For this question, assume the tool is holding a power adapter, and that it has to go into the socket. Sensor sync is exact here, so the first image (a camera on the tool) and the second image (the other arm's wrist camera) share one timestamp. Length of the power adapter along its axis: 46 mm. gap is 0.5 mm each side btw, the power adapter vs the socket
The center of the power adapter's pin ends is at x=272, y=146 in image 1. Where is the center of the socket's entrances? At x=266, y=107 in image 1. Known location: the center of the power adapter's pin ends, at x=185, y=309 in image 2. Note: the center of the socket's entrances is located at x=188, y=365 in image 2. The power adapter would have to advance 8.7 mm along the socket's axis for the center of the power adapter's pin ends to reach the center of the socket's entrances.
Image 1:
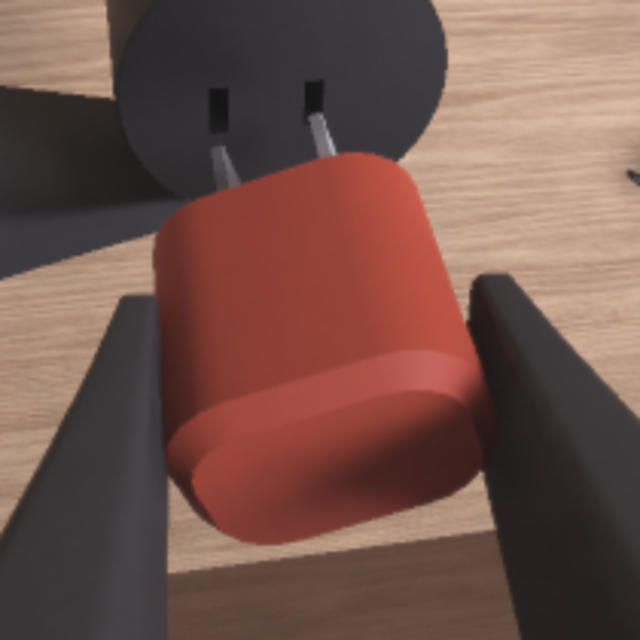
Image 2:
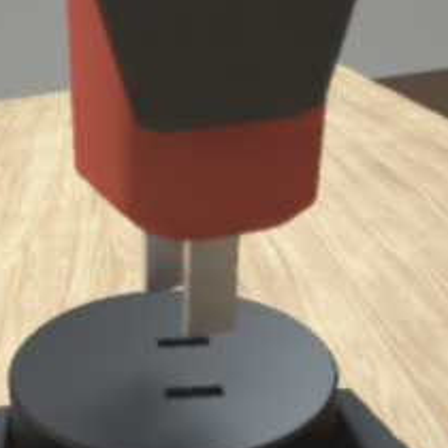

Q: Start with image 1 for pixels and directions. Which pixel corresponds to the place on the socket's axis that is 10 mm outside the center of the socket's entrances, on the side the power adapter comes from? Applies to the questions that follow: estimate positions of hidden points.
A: x=279, y=155
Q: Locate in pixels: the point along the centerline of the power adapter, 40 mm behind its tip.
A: x=328, y=415
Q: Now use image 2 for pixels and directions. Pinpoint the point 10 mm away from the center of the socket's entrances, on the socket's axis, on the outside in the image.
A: x=188, y=298
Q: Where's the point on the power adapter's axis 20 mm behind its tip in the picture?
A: x=188, y=158
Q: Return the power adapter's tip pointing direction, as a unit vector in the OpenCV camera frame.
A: [0.02, 0.90, 0.43]
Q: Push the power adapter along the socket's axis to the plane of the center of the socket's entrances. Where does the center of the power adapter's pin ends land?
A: x=186, y=368
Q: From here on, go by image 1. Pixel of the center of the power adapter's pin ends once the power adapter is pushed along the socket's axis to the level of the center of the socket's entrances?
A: x=261, y=105
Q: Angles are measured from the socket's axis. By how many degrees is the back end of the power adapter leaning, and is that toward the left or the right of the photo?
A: 2°, toward the left.
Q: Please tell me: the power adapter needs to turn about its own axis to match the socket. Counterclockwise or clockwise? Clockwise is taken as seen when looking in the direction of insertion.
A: Clockwise
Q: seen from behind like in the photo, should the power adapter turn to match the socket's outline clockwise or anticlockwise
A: clockwise
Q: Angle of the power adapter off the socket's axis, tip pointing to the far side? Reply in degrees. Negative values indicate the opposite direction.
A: -1
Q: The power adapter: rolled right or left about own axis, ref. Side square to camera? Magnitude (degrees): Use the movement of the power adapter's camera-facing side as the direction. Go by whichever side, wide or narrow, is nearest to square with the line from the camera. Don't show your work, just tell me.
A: Left, 9°
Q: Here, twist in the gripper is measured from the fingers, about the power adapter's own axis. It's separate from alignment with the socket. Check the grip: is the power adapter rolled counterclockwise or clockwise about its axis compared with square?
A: Counterclockwise
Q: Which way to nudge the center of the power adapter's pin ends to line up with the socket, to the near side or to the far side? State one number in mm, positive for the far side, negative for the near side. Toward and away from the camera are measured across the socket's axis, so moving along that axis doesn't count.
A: 1
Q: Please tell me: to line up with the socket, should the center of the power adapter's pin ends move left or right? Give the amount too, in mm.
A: Right, 1 mm
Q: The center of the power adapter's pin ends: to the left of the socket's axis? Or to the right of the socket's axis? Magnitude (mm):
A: Left, 1 mm
